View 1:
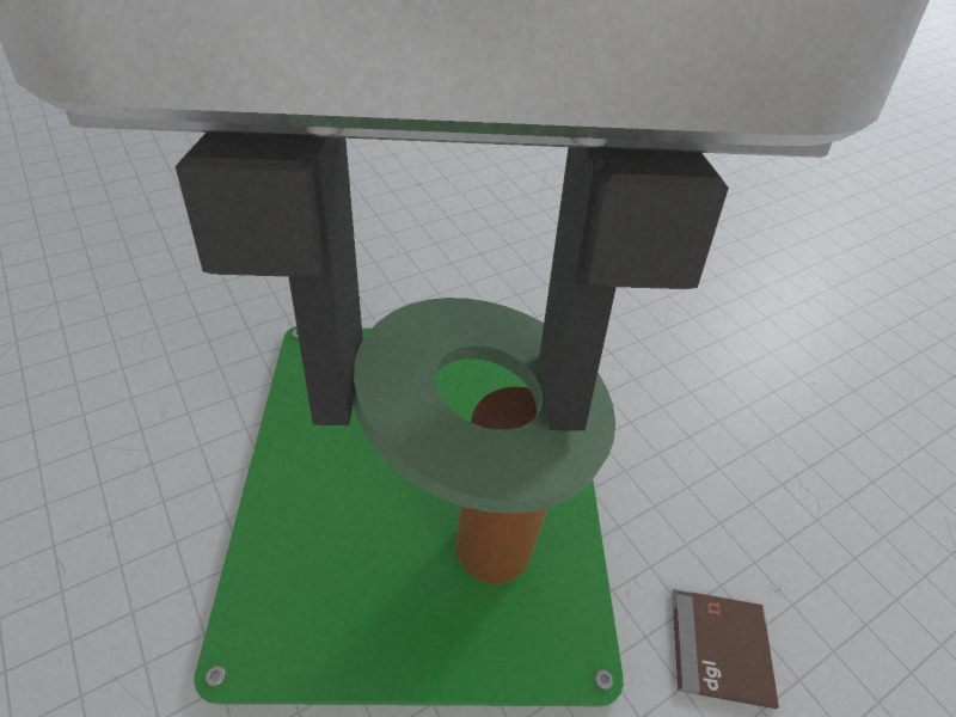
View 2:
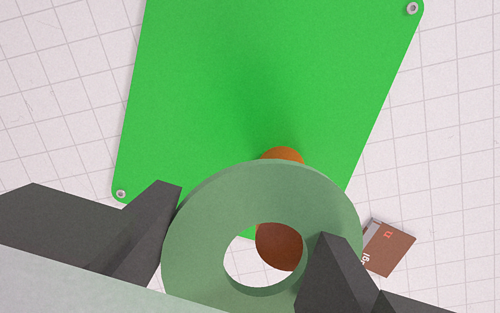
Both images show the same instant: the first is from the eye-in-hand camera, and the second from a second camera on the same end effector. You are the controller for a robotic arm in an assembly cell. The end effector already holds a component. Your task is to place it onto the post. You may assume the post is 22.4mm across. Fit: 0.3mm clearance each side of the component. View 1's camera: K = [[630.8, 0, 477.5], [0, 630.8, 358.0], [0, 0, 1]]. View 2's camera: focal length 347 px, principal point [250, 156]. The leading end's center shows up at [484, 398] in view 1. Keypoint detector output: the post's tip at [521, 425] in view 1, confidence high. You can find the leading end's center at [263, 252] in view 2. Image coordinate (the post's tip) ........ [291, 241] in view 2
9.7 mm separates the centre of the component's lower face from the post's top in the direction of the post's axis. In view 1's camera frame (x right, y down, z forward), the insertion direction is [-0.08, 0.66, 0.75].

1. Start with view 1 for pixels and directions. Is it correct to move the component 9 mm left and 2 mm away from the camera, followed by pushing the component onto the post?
No. That move goes the wrong way. Tilt the component's tail end 10 degrees left and 6 degrees towards the camera, pivoting on its leading end. Move the component 9 mm right and 2 mm away from the camera. Then slide it straight on.
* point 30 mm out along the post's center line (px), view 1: [542, 332]
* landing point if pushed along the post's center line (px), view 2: [263, 233]
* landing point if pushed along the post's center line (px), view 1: [480, 425]
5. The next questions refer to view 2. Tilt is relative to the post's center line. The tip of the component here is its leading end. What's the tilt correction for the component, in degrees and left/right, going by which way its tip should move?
11° right
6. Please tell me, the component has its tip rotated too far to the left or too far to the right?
Too far to the left.
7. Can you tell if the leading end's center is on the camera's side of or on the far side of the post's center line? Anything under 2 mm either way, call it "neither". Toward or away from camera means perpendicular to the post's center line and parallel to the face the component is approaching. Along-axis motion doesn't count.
camera's side
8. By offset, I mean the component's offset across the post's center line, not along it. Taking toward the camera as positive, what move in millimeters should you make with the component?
-3 mm
